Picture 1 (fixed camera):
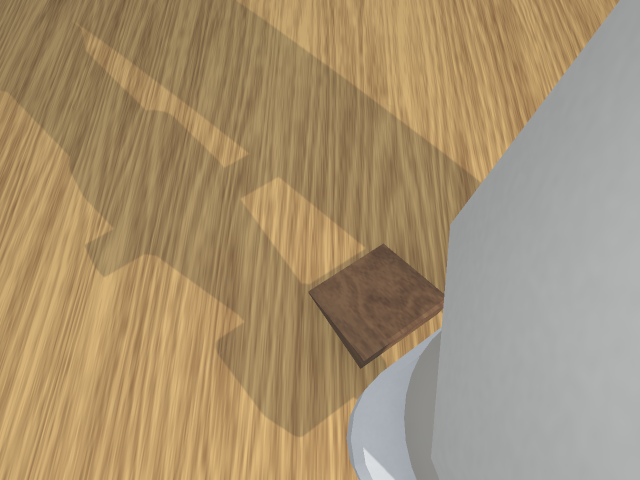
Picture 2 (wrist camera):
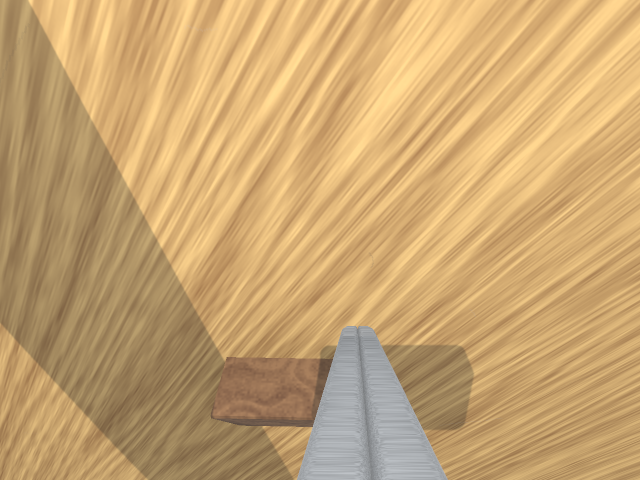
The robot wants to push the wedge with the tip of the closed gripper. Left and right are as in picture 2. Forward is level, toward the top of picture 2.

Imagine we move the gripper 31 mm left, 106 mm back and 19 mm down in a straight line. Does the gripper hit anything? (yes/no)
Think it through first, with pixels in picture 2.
Path of the gripper's tip: (357, 330) to (289, 428)
Height above the table: 18 mm to -1 mm
After 39 mm, a finger hits the wedge at (308, 417).
Answer: yes
